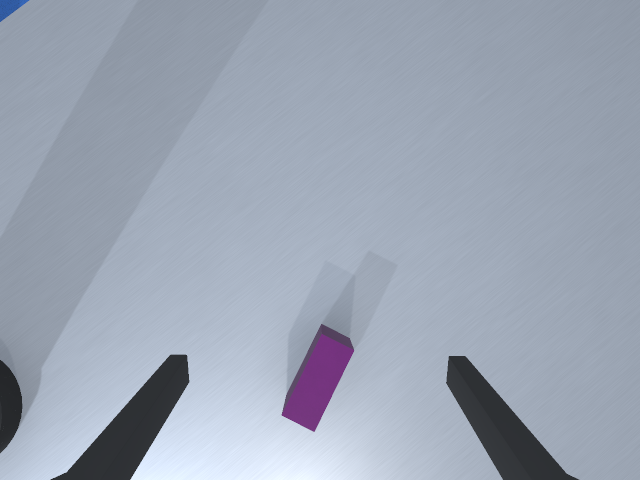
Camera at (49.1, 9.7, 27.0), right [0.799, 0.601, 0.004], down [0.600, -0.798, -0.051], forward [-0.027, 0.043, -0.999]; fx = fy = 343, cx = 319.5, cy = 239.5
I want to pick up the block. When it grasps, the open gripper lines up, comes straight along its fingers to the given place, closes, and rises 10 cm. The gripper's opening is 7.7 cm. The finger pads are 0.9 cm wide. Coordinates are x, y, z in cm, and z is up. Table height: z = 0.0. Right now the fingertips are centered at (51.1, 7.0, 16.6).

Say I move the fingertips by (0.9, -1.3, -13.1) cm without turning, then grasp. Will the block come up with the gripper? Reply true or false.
false

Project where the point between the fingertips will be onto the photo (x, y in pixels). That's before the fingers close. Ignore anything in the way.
(318, 330)

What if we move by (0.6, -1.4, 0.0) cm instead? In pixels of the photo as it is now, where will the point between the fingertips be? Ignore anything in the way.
(306, 420)

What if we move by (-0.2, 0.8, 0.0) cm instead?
(327, 342)

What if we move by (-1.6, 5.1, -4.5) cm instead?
(358, 217)

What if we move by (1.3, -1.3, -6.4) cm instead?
(322, 364)
